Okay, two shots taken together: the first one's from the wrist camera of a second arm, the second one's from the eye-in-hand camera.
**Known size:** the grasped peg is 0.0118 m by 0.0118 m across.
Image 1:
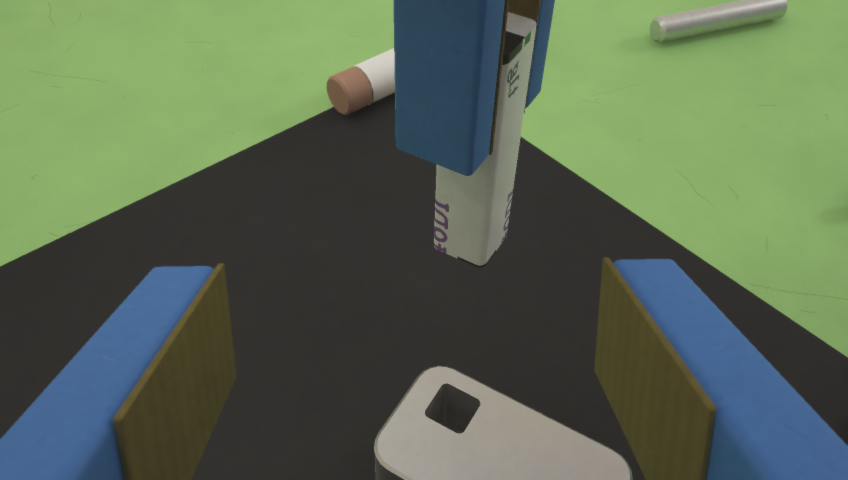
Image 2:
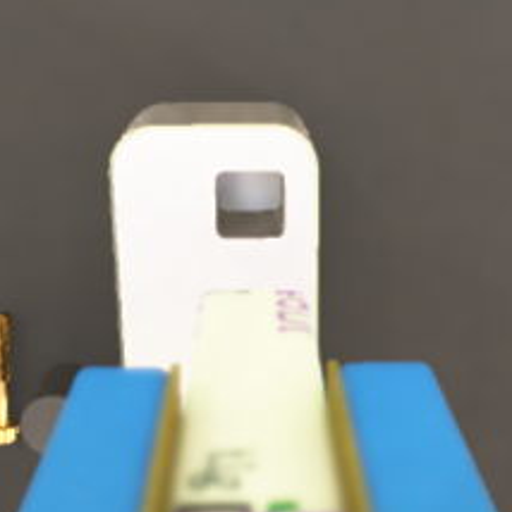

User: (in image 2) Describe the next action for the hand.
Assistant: It's lined up and straight, so guide it straight in.
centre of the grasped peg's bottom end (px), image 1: [470, 239]
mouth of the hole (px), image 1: [452, 407]
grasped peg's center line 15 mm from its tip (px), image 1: [475, 185]
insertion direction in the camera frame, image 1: [-0.02, 0.68, 0.73]
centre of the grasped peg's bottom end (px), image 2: [253, 342]
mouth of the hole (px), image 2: [250, 204]
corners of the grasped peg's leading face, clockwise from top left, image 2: [198, 291], [307, 290], [307, 390], [201, 392]
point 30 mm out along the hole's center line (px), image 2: [251, 251]
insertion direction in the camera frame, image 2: [-0.02, -0.34, 0.94]
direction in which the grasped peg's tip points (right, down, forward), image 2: [-0.02, -0.33, 0.94]
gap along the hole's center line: 67.1 mm
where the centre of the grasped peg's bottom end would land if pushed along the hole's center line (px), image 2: [249, 205]
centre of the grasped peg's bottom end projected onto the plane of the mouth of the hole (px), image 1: [452, 408]
